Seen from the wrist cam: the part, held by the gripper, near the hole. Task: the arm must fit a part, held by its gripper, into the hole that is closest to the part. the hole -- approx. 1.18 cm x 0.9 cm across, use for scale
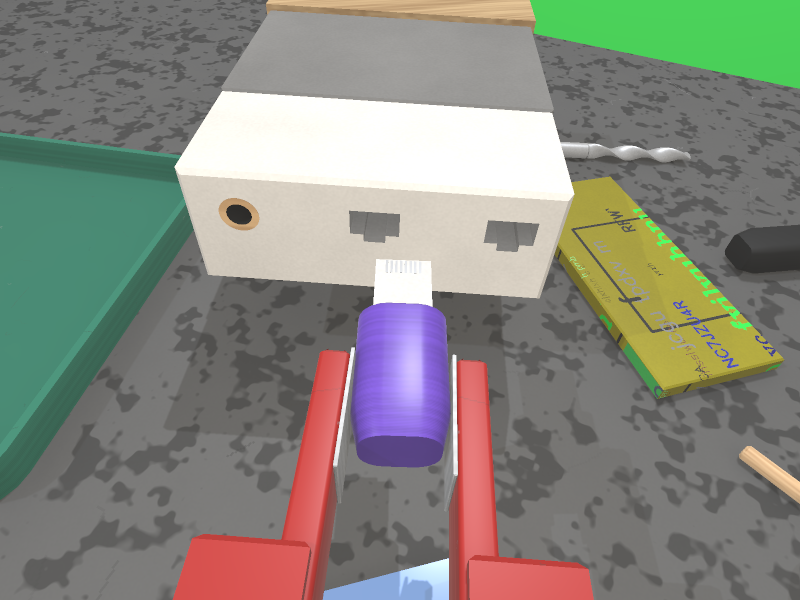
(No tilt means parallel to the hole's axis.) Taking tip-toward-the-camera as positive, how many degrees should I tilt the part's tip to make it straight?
-2 degrees

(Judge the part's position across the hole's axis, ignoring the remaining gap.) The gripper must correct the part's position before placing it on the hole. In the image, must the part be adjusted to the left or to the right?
To the left

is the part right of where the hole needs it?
yes

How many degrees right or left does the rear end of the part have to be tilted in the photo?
3° left.

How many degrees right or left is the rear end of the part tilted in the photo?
3° right.

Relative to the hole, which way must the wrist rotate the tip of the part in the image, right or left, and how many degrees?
Right, 3 degrees
